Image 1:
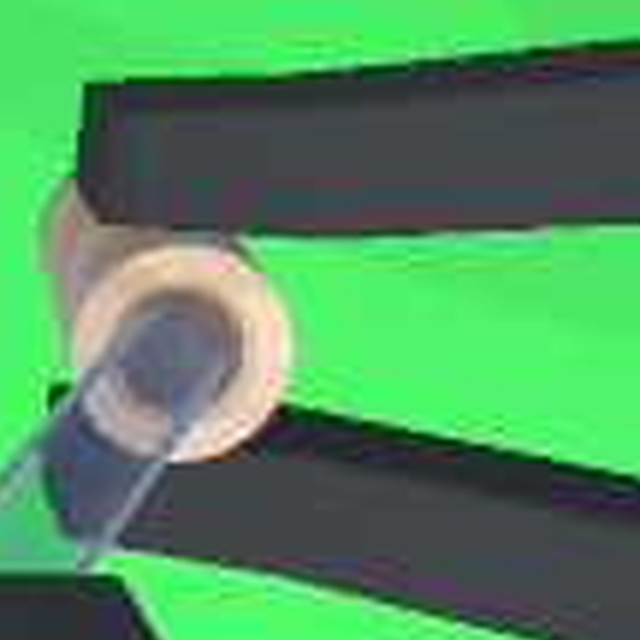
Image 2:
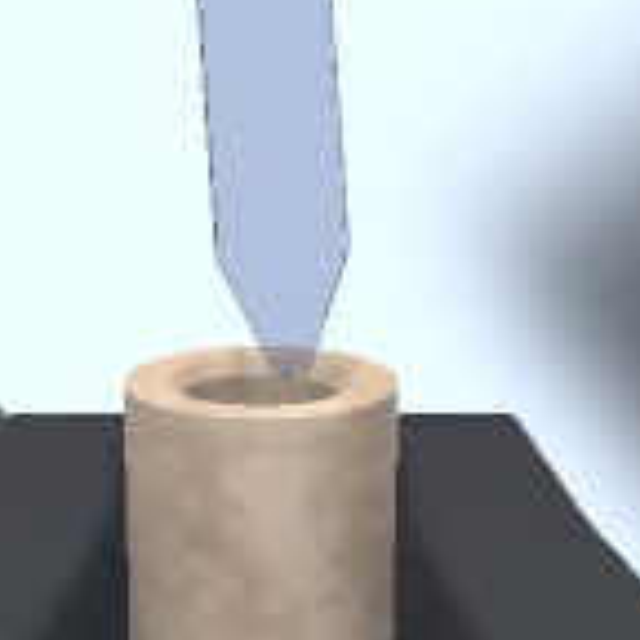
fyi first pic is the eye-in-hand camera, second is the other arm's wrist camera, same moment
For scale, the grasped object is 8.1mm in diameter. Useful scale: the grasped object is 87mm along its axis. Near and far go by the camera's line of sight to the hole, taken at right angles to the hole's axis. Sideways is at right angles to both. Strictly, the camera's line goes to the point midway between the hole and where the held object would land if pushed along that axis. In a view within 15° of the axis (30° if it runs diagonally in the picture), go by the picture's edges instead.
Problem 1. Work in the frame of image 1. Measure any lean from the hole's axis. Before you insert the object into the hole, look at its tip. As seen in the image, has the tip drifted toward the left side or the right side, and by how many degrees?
The right side, 18 degrees

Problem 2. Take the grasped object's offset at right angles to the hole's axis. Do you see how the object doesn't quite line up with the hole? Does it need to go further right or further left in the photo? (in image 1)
It needs to go further left.

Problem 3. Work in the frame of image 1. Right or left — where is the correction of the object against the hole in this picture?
Left

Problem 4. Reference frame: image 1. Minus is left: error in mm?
1 mm

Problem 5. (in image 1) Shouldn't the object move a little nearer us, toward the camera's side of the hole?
No

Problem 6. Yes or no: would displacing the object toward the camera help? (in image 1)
No

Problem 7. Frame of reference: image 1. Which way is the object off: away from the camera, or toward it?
toward
